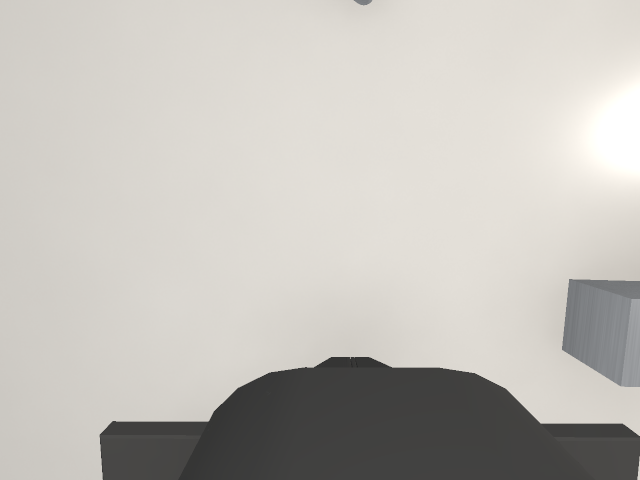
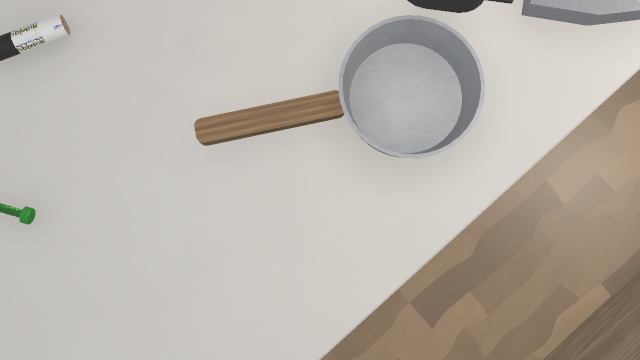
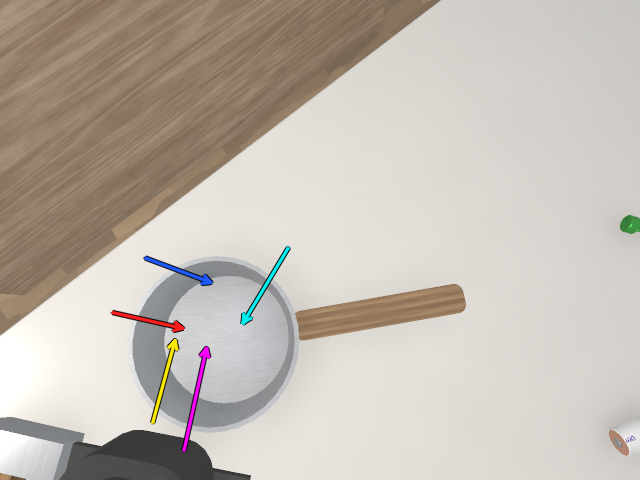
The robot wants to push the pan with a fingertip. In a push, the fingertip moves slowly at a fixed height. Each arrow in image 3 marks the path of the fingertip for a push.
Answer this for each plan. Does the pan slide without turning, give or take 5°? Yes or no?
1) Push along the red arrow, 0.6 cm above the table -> Yes
